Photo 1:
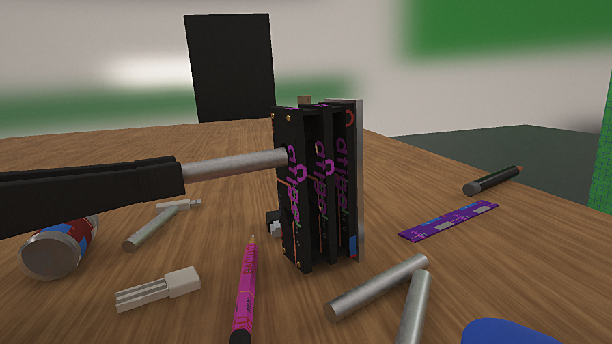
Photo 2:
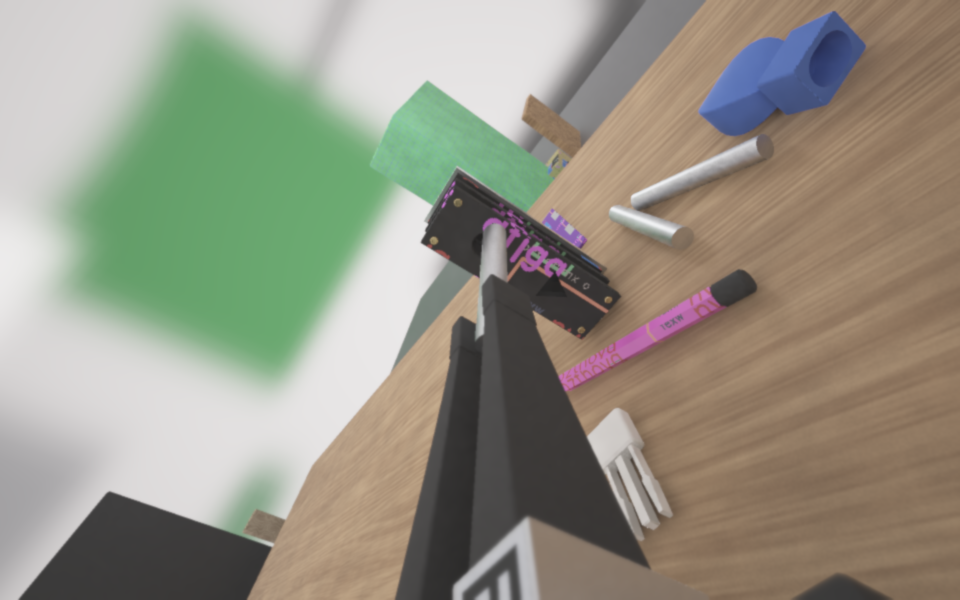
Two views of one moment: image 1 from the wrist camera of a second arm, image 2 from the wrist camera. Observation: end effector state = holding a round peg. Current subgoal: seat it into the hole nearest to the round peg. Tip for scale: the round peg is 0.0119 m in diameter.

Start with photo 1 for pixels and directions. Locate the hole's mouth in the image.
(284, 153)

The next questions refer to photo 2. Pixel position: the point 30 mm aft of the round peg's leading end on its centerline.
(493, 264)

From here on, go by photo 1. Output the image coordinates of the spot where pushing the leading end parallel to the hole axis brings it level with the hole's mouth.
(290, 155)

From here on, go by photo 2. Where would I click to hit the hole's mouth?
(485, 245)

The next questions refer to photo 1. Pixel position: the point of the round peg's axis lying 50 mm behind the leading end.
(203, 170)

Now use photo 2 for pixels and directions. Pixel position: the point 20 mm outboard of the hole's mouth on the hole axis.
(486, 259)

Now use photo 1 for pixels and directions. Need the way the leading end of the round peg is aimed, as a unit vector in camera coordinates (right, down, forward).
[0.94, -0.18, 0.29]

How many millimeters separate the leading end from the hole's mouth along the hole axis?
4 mm

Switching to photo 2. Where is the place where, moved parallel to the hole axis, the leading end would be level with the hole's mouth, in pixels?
(494, 232)

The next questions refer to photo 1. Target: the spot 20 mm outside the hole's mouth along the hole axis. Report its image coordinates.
(255, 158)

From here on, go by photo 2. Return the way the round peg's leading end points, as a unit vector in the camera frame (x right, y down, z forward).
[0.04, -0.59, 0.81]

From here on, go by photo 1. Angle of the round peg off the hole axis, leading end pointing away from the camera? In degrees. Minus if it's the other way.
-10

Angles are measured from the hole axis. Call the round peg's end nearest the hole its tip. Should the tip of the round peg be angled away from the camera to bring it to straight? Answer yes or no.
yes

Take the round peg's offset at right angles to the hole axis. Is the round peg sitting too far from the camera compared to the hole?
No

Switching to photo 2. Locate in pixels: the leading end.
(494, 234)

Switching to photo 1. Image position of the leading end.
(285, 156)

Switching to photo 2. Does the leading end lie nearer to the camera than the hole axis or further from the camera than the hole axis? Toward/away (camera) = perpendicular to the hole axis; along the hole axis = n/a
nearer

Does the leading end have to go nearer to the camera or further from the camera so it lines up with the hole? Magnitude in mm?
further, 7 mm
